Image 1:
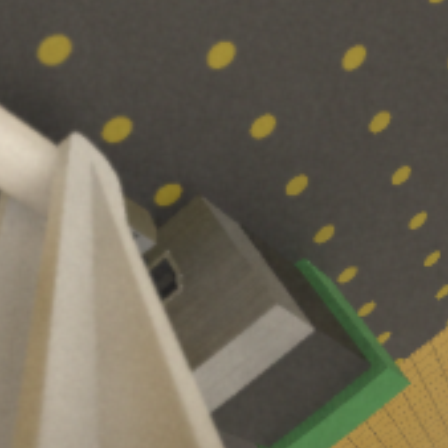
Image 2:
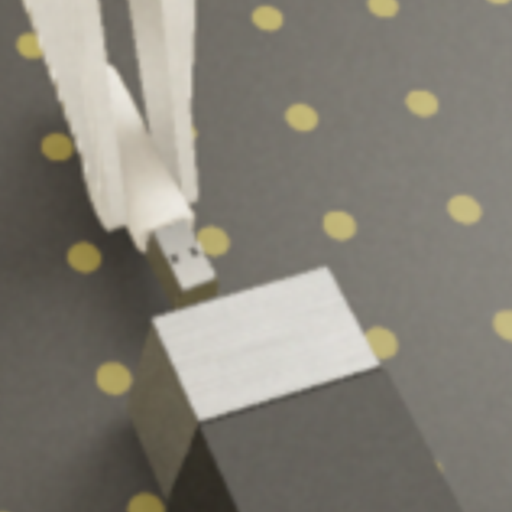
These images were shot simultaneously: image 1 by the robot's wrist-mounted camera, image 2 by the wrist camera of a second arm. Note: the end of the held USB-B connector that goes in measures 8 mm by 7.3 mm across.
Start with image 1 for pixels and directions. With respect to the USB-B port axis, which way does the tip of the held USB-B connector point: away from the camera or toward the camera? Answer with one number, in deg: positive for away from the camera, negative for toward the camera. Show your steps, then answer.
Tip at (138, 238)
30 mm back along its center line: (32, 169)
If it were straight, that would be at (36, 169)
The difference has a component of 3.8 px away from the camera
At about 3.98 px/mm, that's 3.8 / 3.98 = 1.0 mm
Its rear end leans asin(1.0 / 30) = 2° that way, so its tip points toward the camera
Final answer: -2
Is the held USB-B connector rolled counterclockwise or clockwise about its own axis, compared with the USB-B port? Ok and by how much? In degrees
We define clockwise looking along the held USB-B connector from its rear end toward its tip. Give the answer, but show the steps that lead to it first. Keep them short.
Across its tip, its midline runs from (122, 251) to (155, 226)
Matched to the USB-B port, that would run from (123, 252) to (154, 224)
So it's rolled about 6° clockwise
Final answer: Clockwise, 6°
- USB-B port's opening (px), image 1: (157, 284)
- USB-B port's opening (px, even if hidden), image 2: (201, 358)
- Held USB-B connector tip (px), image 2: (198, 294)
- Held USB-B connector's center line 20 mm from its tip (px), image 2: (147, 197)
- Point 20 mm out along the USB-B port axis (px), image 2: (152, 254)
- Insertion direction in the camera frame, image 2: [0.31, 0.79, -0.54]
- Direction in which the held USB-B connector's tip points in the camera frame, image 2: [0.33, 0.77, -0.55]
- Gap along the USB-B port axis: 11.8 mm
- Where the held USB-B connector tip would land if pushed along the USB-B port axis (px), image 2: (227, 355)
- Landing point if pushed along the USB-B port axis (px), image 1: (172, 260)
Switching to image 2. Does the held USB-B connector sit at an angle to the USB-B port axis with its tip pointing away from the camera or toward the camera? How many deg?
Toward, 1°
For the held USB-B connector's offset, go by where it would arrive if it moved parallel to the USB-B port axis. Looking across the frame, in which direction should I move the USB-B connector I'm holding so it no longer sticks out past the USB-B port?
To the left.
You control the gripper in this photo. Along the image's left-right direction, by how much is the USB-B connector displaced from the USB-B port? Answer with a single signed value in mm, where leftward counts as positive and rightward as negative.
-3.9 mm
